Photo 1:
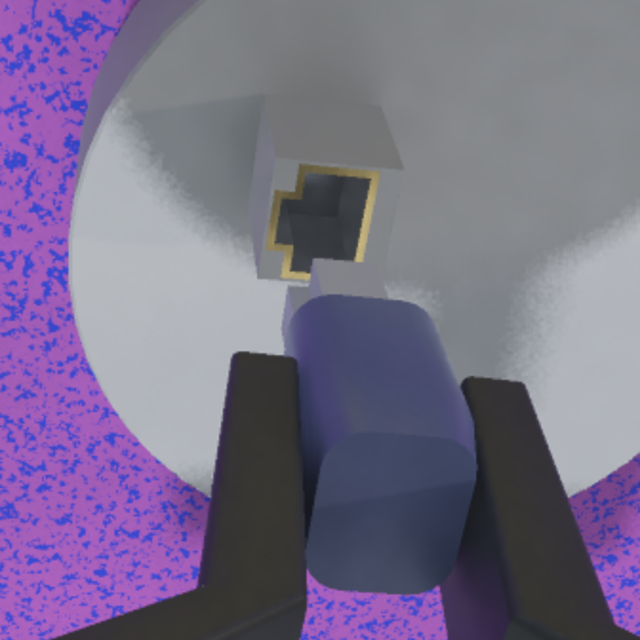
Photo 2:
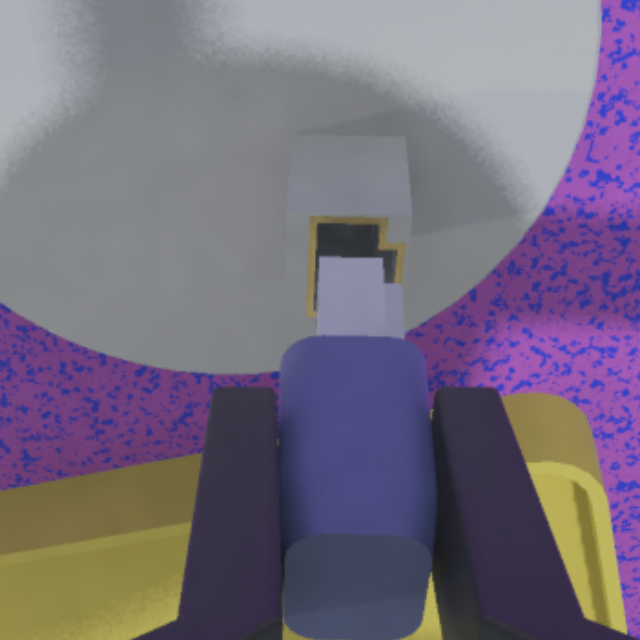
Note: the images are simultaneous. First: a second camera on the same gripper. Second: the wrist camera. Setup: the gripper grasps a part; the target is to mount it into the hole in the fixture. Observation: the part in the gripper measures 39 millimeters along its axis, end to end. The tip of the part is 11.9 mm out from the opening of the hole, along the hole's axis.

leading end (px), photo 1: [335, 310]
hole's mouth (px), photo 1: [329, 225]
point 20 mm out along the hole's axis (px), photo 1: [351, 317]
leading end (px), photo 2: [347, 299]
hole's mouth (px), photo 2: [345, 268]
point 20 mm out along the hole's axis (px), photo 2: [346, 375]
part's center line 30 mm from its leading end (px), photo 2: [353, 512]
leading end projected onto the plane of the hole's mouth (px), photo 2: [347, 239]
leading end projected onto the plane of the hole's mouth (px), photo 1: [324, 257]

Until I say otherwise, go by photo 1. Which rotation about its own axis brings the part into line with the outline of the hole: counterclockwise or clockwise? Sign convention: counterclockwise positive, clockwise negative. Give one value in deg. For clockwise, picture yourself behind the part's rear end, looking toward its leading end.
0.0

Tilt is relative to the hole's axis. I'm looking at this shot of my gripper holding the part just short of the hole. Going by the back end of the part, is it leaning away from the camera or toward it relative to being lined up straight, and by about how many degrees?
Toward the camera, 5.3°

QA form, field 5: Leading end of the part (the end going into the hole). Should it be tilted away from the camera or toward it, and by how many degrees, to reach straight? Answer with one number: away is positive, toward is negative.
-5.3°

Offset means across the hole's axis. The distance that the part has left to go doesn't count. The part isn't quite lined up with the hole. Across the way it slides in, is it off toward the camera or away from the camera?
away

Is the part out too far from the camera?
Yes
